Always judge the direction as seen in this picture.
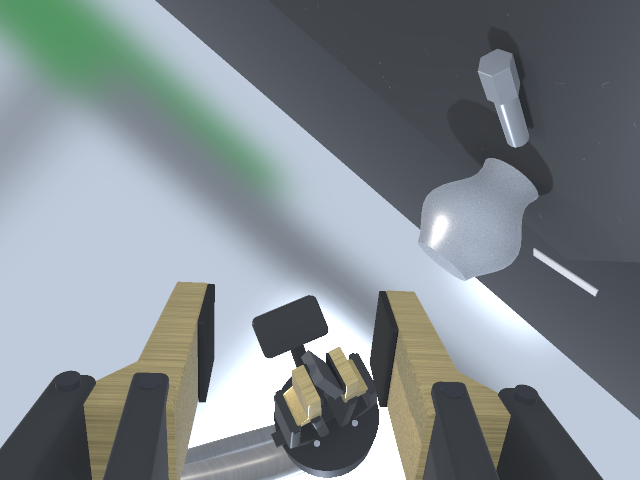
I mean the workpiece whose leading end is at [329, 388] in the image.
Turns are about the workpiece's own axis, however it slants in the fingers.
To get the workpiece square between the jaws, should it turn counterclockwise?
no

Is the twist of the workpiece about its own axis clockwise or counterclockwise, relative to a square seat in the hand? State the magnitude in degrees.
counterclockwise, 25°
